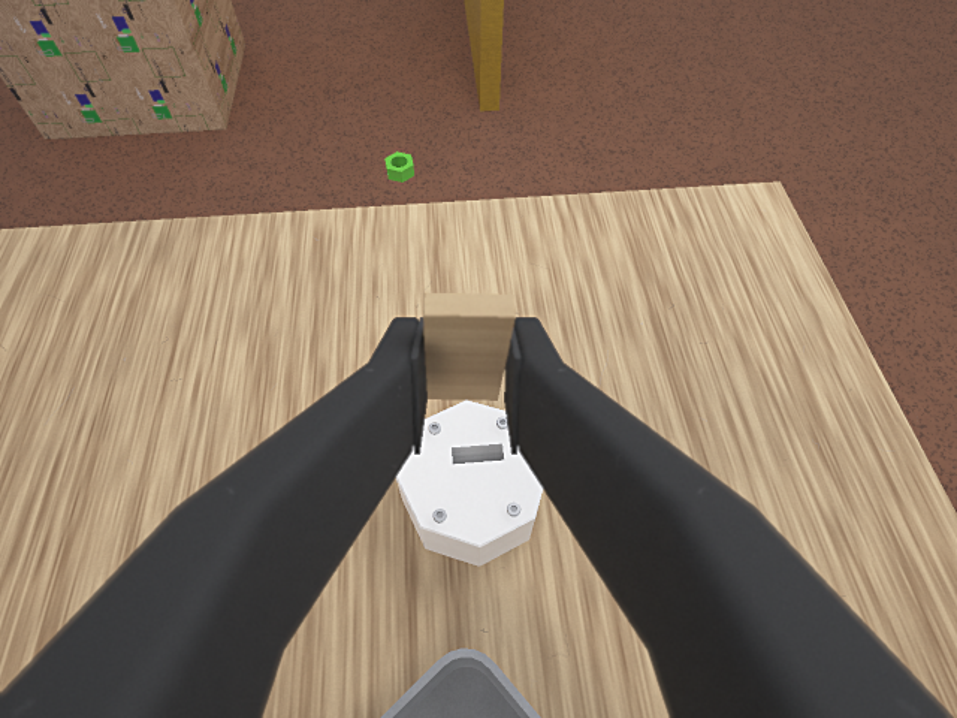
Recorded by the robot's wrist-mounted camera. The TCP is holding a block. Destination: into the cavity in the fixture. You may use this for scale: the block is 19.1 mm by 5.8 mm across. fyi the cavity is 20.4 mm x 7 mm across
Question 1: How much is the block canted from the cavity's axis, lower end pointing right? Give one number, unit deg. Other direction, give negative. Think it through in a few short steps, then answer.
Lower end at (462, 390)
30 mm back along its center line: (466, 336)
If it were straight, that would be at (460, 327)
The difference has a component of 6.2 px right
At about 4.34 px/mm, that's 6.2 / 4.34 = 1.4 mm
Its top leans asin(1.4 / 30) = 3° that way, so its lower end points left
Final answer: -3
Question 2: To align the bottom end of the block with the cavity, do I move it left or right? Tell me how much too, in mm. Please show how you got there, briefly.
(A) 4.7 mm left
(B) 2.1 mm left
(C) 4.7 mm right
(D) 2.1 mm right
Lower end at (462, 390), cavity at (477, 453)
Gap along the axis ≈ 76.0 mm
Pushed straight in, it lands at (465, 488)
Its miss has a component of 12.2 px left
Scale that way ≈ 2.58 px/mm
Offset = 12.2 / 2.58 = 4.7 mm
Final answer: C
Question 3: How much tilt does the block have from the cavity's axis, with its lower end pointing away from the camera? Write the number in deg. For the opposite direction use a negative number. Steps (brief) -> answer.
If it were straight, the block would be seen about 29° from end-on
It's seen about 24° from end-on
Its top leans 29 - 24 = 5° towards the camera, so its lower end points away from the camera
Final answer: +5
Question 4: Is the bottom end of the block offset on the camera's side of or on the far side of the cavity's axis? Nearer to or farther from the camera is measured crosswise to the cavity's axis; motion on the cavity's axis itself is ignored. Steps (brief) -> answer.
Lower end at (462, 390), cavity at (477, 453)
Gap along the axis ≈ 76.0 mm
Pushed straight in, it lands at (465, 488)
Its miss has a component of 34.9 px towards the camera
Scale that way ≈ 2.45 px/mm
Offset = 34.9 / 2.45 = 14.2 mm
Final answer: Camera's side
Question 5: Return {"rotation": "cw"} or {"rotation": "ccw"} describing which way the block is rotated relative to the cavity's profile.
{"rotation": "cw"}
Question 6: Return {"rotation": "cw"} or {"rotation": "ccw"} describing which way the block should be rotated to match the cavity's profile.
{"rotation": "ccw"}
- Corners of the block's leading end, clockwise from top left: (428, 380), (497, 381), (497, 400), (427, 399)
